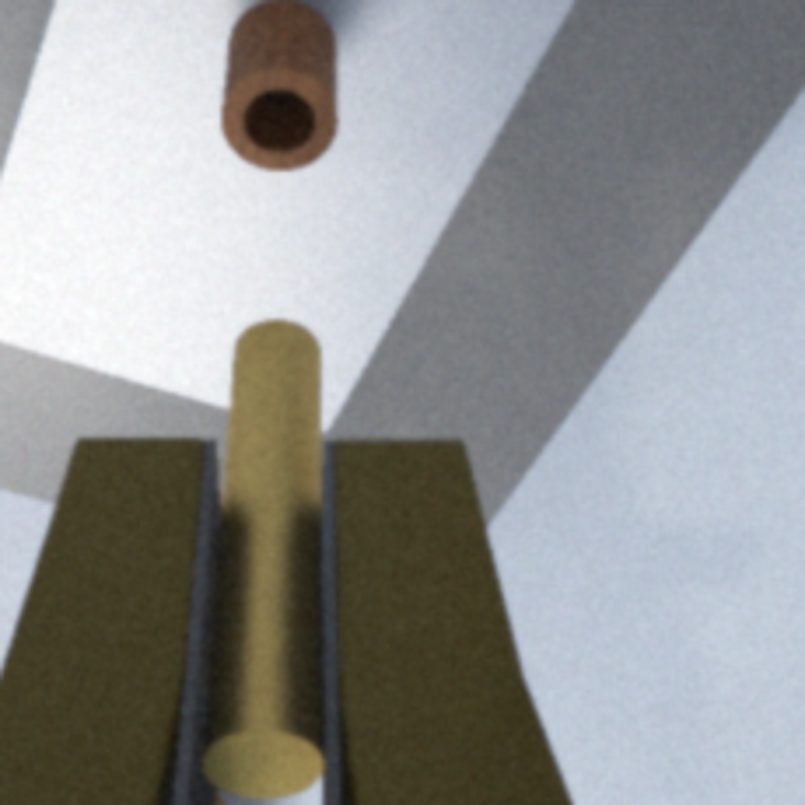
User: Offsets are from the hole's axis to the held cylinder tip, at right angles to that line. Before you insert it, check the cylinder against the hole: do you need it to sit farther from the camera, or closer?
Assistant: Farther
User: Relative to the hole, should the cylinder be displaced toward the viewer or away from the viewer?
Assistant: Away from the viewer
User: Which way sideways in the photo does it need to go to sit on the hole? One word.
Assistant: left
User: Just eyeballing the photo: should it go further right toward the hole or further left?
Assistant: It should go further left.
